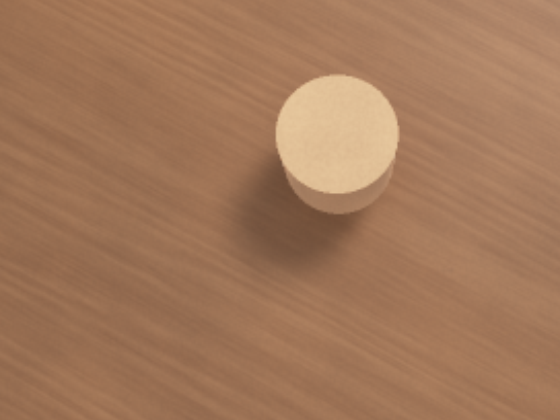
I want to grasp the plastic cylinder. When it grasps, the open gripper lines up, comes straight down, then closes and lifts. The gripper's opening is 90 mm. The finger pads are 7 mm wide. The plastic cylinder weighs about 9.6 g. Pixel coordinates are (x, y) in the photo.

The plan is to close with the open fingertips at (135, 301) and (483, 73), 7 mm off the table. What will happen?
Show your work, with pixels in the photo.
Way in: clear.
The fingers overlap it by 16 mm from their tips.
Width at the pads: 24 mm
Once gripped, the pads press on it head-on.
Weight: about 9.6 g
Center of mass: (338, 147), 3 mm horizontally from the middle of where it's gripped
The pads can hold that.
Answer: It's held firmly, and lifts cleanly.
